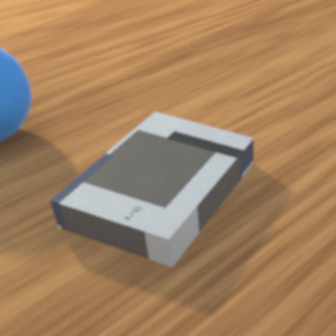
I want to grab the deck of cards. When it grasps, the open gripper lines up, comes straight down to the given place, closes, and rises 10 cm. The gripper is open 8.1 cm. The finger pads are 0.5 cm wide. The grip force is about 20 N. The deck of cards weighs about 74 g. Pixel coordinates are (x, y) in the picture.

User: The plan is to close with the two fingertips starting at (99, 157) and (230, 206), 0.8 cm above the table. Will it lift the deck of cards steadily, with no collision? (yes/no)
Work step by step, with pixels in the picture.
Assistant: Way in: clear.
The fingers overlap it by 1.0 cm from their tips.
Width at the pads: 6.1 cm
Once gripped, the pads press on it about 5° from head-on.
Weight: about 74 g
Center of mass: (162, 180), 0.1 cm horizontally from the middle of where it's gripped
The pads can hold that.
Answer: yes
